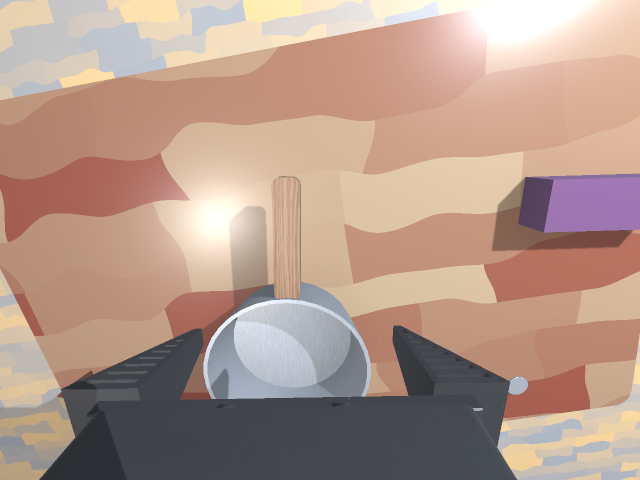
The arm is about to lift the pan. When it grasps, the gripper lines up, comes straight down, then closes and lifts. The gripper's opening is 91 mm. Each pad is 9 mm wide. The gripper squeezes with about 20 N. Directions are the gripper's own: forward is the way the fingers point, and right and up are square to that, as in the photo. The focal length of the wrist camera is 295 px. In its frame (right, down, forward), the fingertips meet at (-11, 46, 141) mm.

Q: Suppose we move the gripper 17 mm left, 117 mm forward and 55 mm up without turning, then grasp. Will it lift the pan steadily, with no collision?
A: No

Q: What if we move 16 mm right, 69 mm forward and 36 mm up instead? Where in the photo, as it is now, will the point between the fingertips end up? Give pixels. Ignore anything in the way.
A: (326, 227)

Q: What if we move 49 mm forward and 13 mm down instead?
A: (303, 308)

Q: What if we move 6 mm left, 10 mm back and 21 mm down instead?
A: (284, 388)

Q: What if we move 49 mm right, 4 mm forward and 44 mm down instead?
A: (392, 401)
